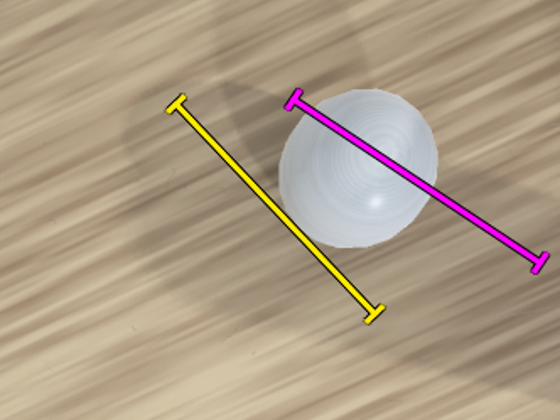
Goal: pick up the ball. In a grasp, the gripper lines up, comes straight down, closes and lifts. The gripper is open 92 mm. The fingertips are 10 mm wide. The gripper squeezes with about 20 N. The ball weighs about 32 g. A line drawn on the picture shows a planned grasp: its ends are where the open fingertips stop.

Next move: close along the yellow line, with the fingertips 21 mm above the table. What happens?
A finger catches its edge, and pushes it aside.
